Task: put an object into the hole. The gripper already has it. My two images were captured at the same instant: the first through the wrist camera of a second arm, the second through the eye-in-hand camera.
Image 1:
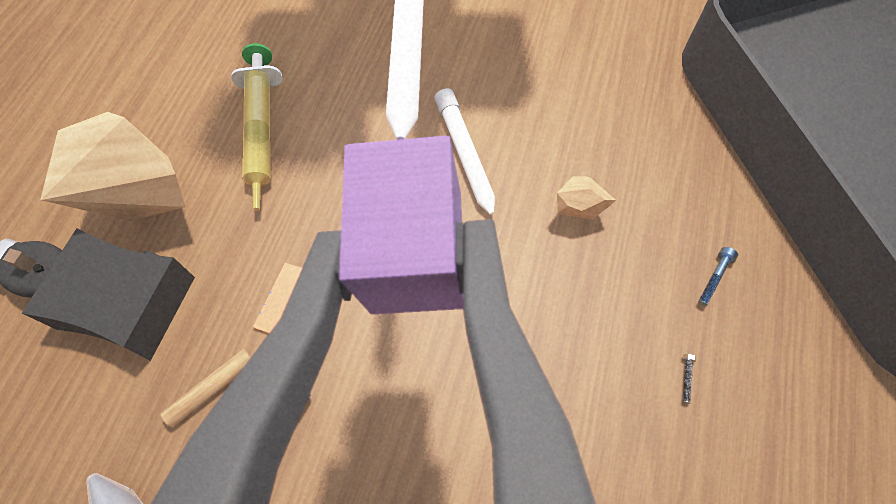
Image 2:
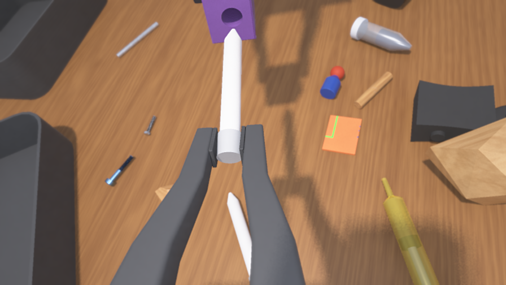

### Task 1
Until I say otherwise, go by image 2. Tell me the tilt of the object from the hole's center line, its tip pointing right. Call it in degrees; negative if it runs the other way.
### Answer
1
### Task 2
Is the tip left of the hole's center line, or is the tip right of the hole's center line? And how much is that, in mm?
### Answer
right, 0.9 mm
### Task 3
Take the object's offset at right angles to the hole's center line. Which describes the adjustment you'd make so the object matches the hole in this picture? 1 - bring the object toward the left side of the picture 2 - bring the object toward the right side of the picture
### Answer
1
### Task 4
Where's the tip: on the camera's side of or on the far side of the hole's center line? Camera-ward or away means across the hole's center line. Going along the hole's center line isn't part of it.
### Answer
far side
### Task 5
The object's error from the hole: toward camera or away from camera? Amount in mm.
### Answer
Away from camera, 1.2 mm.
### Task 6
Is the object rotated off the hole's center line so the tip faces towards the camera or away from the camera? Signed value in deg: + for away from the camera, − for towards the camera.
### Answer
-7
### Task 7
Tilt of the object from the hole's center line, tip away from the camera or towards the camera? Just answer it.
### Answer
towards
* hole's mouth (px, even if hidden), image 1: (401, 166)
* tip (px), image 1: (400, 138)
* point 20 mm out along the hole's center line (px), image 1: (401, 99)
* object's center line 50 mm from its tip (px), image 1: (409, 4)
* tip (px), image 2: (233, 30)
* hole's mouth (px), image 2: (232, 17)
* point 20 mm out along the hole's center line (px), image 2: (231, 42)
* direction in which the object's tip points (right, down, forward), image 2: [-0.01, -0.87, 0.49]
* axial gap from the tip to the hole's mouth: 9.1 mm
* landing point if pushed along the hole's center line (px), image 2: (233, 19)
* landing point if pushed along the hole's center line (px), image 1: (400, 169)
